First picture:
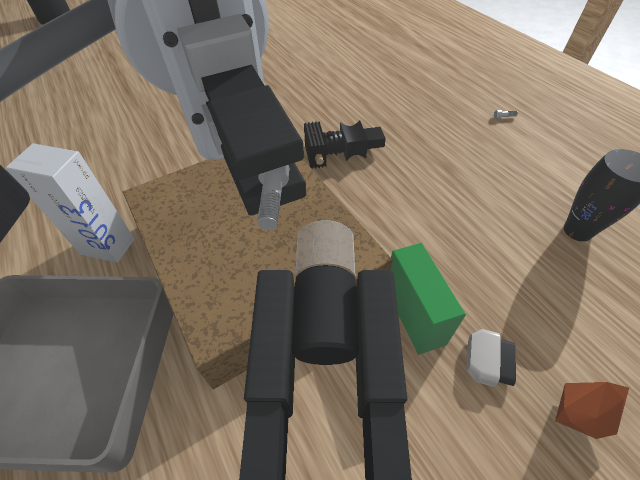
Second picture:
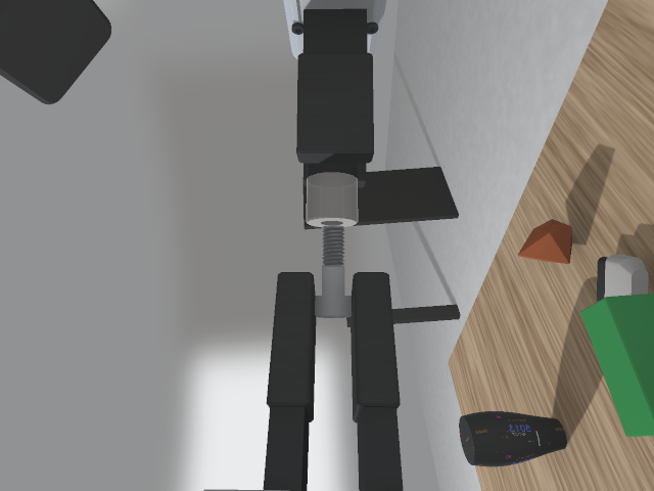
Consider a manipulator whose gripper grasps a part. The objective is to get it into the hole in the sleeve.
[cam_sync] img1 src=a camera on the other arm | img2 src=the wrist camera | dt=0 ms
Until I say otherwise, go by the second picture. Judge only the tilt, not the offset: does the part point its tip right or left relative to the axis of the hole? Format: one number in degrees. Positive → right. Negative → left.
0

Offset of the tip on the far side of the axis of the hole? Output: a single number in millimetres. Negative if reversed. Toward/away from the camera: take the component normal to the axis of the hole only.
-16.7

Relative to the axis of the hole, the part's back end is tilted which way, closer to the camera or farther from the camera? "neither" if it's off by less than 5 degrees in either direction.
neither
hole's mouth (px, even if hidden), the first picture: (325, 236)
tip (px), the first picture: (267, 224)
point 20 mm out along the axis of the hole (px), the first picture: (325, 182)
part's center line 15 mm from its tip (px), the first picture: (272, 184)
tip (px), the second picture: (333, 226)
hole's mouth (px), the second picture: (332, 223)
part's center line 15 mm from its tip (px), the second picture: (333, 285)
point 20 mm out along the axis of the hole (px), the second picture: (331, 289)
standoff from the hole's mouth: 4.4 mm
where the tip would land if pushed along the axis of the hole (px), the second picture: (333, 210)
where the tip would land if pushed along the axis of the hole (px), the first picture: (265, 236)
